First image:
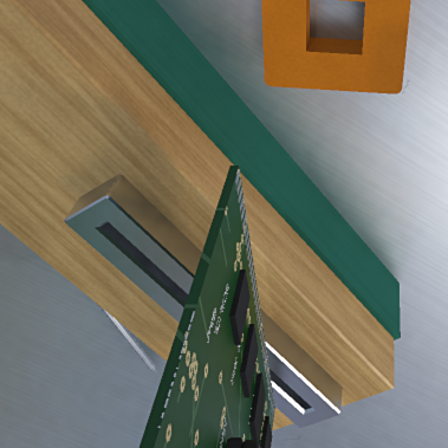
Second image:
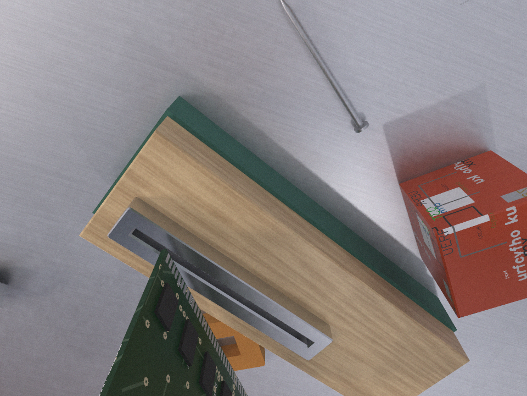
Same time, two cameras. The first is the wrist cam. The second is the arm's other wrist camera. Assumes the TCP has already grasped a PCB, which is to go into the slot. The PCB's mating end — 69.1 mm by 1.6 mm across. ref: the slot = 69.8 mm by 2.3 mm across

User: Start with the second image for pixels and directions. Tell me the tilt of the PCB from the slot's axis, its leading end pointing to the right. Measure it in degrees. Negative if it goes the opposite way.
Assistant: +1

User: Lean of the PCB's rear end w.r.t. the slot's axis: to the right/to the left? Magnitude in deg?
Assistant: 1 deg left

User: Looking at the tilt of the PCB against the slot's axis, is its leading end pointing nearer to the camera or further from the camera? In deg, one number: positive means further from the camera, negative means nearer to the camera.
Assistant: -3

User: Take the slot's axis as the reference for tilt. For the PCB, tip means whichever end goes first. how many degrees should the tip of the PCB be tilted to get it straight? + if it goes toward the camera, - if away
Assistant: -3°

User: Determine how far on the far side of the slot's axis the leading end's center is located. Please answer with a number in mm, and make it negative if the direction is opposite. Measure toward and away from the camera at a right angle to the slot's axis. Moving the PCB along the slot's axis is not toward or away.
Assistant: +14.9

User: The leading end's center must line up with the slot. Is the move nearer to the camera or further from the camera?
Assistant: nearer

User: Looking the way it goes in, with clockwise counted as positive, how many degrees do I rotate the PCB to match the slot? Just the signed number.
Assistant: -32

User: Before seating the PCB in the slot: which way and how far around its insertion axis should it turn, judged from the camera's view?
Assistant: counterclockwise 32°

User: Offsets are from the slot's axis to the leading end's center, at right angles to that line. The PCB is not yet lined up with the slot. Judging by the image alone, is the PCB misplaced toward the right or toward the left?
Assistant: Toward the left
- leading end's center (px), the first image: [255, 301]
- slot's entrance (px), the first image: [216, 328]
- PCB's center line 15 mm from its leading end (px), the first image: [243, 364]
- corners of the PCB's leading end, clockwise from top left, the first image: [231, 171], [240, 170], [274, 403], [268, 403]
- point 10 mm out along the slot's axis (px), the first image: [204, 368]
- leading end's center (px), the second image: [209, 331]
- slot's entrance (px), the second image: [228, 293]
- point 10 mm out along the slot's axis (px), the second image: [225, 315]
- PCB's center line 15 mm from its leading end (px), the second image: [202, 371]
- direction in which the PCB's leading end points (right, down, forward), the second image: [0.03, -0.48, 0.88]
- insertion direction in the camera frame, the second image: [0.00, -0.45, 0.89]
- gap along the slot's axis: 2.1 mm
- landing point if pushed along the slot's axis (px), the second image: [210, 326]
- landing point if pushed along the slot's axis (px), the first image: [257, 293]
